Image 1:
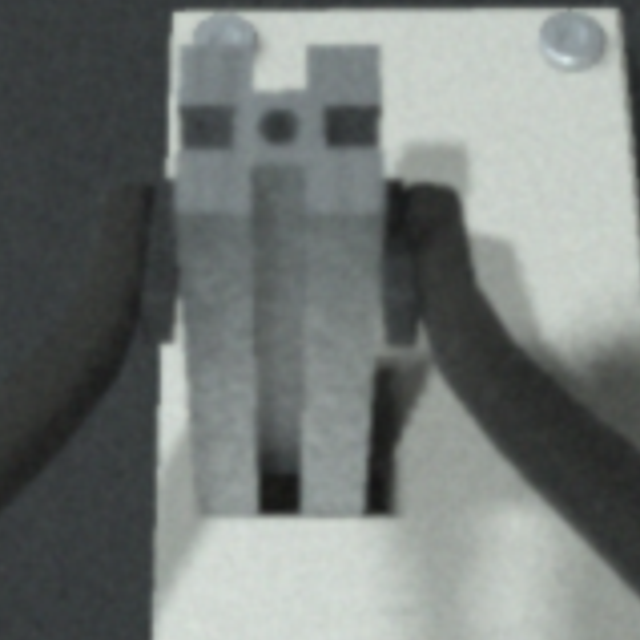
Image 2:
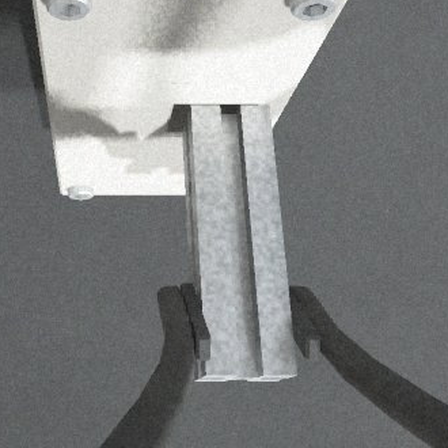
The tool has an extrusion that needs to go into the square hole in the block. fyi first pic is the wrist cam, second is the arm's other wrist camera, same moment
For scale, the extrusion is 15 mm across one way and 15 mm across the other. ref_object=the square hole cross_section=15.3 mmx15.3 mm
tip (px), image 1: x=279, y=441
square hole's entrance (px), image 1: x=311, y=435
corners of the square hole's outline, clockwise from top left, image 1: x=229, y=362, x=393, y=363, x=397, y=511, x=226, y=510
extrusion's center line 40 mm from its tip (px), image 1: x=279, y=194
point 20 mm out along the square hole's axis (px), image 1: x=314, y=323
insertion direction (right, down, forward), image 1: [0.05, 0.52, 0.85]
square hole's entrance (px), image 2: x=208, y=121
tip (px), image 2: x=223, y=120
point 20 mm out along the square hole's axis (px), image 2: x=214, y=218
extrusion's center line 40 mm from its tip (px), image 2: x=239, y=326
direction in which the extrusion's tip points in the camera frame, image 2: [0.00, -0.92, 0.39]
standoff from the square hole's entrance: 0 mm
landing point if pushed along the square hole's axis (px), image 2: x=223, y=119
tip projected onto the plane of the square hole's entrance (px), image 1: x=279, y=442

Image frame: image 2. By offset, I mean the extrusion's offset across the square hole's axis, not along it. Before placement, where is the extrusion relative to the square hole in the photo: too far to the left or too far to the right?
It's too far to the right.
